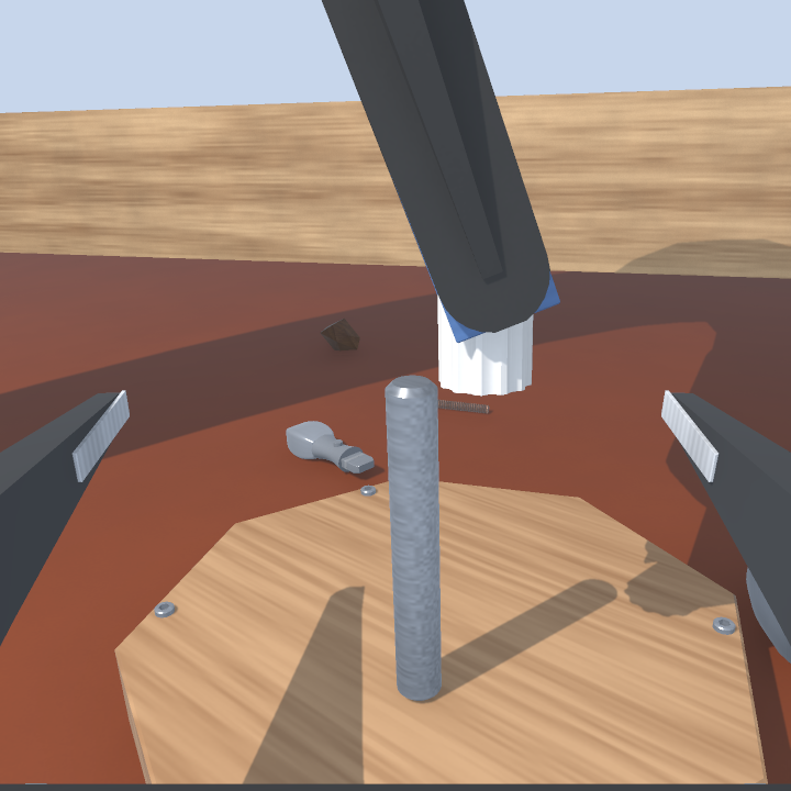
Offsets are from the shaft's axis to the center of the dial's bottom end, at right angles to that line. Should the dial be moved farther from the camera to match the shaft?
Yes
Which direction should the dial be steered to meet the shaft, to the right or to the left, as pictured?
It should be steered to the left.
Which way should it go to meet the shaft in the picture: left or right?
Left
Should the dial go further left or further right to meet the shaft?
left
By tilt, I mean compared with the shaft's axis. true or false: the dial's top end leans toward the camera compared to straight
false
